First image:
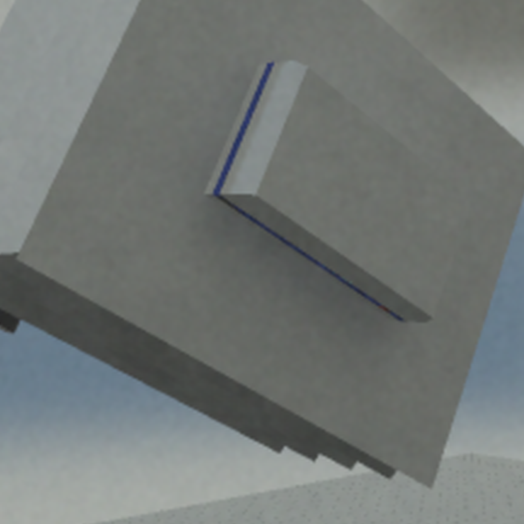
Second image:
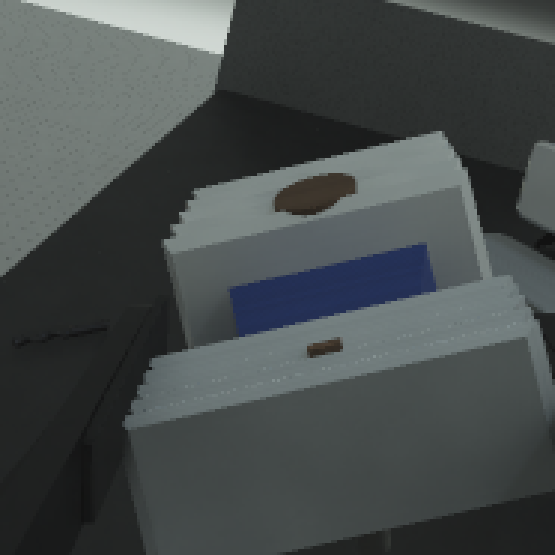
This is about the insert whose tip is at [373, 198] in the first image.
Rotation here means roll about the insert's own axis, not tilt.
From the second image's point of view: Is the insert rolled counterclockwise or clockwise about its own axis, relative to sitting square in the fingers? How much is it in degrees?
Counterclockwise, 15°
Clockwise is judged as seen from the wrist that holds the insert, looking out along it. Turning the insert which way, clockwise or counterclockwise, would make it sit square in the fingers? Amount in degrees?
Clockwise, 15°
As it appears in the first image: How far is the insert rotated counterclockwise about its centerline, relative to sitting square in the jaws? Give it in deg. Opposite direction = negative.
-15
